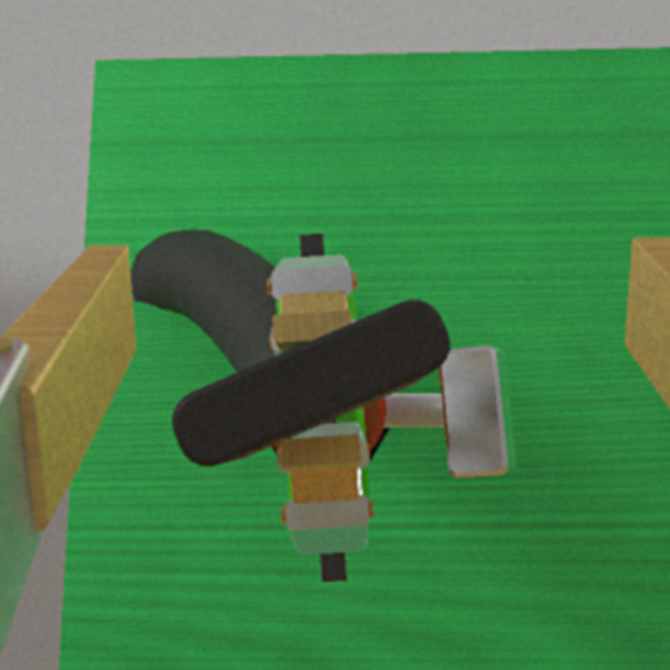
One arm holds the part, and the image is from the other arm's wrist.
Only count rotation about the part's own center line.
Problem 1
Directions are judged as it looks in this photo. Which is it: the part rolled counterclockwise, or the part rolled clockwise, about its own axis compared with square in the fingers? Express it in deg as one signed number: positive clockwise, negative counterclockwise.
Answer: -19
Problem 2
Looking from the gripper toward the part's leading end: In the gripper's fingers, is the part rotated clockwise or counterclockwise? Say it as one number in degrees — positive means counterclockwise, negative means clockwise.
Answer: -19
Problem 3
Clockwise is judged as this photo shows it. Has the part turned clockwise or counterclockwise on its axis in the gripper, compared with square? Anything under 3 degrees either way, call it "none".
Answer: counterclockwise
